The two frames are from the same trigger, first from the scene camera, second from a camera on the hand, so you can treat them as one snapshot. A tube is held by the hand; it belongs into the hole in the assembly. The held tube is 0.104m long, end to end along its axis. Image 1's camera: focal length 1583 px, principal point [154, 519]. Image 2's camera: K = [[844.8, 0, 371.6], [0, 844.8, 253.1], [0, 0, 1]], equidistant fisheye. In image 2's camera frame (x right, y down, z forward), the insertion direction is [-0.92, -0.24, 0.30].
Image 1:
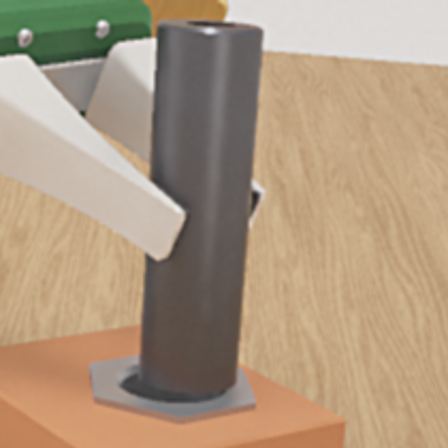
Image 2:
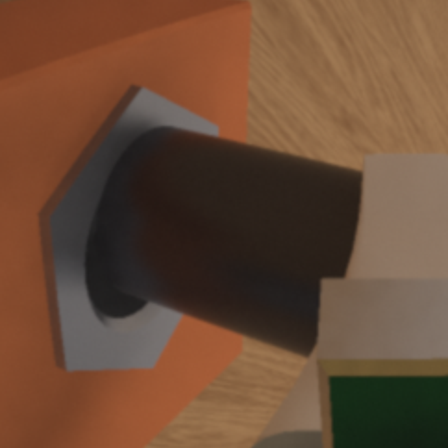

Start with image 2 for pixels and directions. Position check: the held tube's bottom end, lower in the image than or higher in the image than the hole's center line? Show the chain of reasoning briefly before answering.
Tip at [154, 211], hole at [146, 238]
Gap along the axis ≈ 1.1 mm
Pushed straight in, it lands at [149, 209]
Its miss has a component of 28.8 px up in the image
Scale that way ≈ 5.64 px/mm
Offset = 28.8 / 5.64 = 5.1 mm
Final answer: higher

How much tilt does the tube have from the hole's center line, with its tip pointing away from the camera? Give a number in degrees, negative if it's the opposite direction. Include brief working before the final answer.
Tip at [154, 211]
30 mm back along its center line: [300, 254]
If it were straight, that would be at [305, 252]
The difference has a component of 4.1 px towards the camera
At about 2.35 px/mm, that's 4.1 / 2.35 = 1.7 mm
Its back end leans asin(1.7 / 30) = 3° that way, so its tip points away from the camera
Final answer: 3

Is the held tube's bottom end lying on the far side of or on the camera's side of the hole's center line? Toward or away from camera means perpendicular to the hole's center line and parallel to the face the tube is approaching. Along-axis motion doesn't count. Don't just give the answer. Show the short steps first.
Image 2: tip at [154, 211], hole at [146, 238]
Image 1: tip at [187, 377], hole at [171, 382]
Let g be the gap along the axis, d the offset away from image 2's camera, and s the offset downward in image 2
s ≈ -5.1 mm
In image 2 it looks -0.1 mm out along the axis: 0.84 g + 0.54 d + 0.01 s = -0.1
In image 1 it looks 1.8 mm out along the axis: 0.94 g - 0.35 d - 0.04 s = 1.8
Solving: g = 1.1 mm, d = -1.7 mm
Final answer: camera's side

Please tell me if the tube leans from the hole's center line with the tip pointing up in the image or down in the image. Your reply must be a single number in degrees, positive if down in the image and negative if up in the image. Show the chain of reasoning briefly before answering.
Tip at [154, 211]
30 mm back along its center line: [300, 254]
If it were straight, that would be at [305, 252]
The difference has a component of 3.3 px down in the image
At about 6.24 px/mm, that's 3.3 / 6.24 = 0.5 mm
Its back end leans asin(0.5 / 30) = 1° that way, so its tip points up in the image
Final answer: -1
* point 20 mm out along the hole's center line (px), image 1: [176, 319]
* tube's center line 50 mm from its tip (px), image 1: [198, 215]
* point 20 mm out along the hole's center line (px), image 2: [242, 267]
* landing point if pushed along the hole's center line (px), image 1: [187, 381]
